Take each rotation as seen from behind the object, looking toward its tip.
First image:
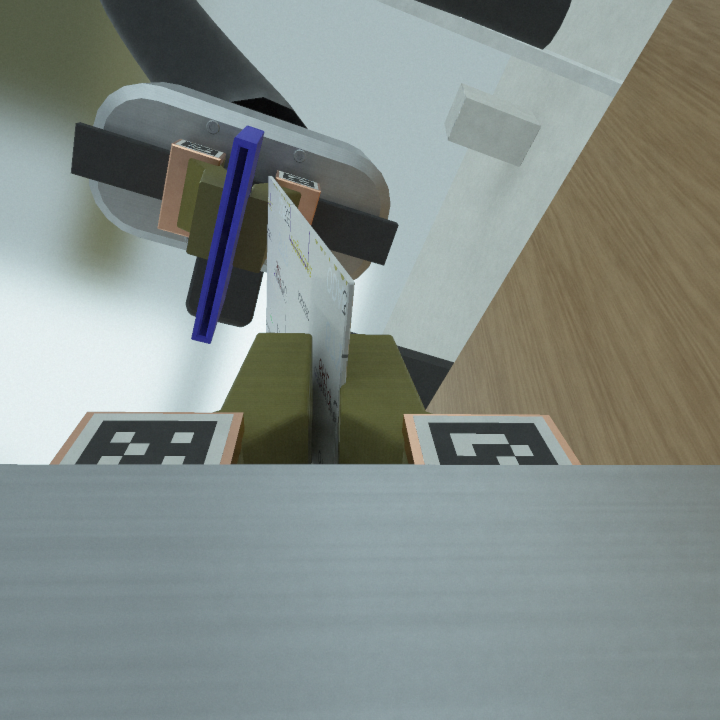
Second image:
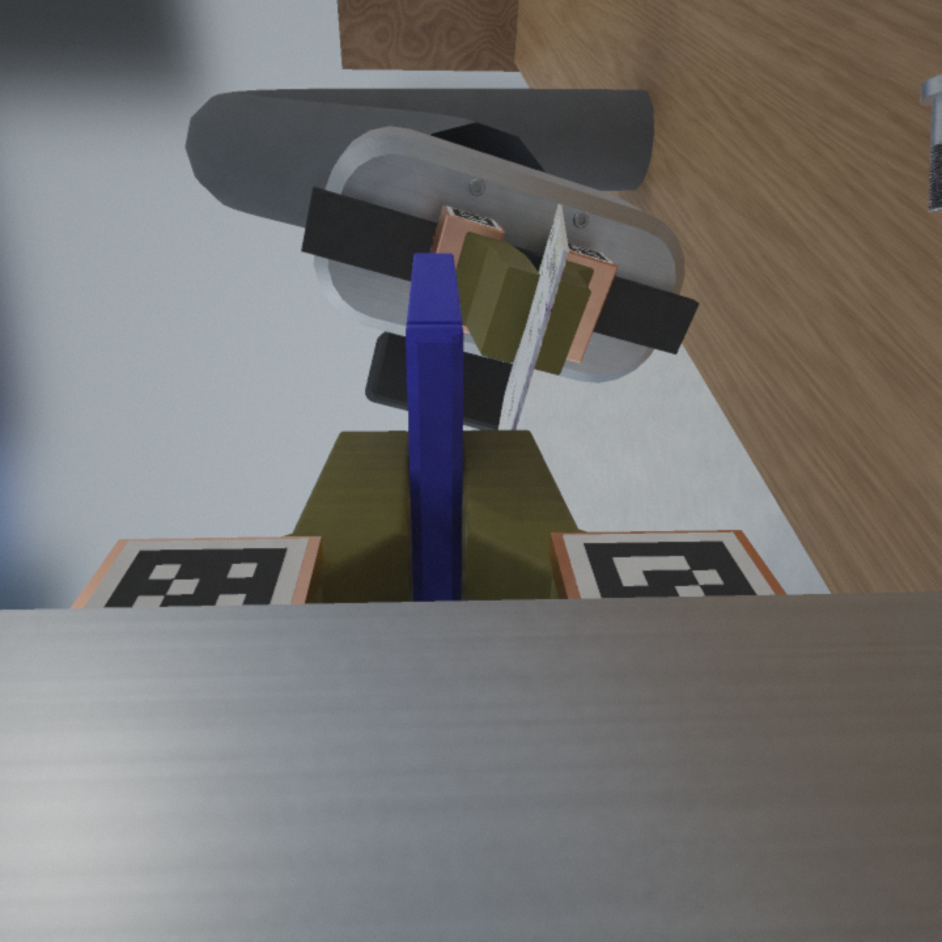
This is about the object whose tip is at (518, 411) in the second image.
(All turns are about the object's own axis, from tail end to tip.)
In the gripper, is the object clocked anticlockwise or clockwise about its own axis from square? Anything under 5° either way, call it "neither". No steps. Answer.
neither
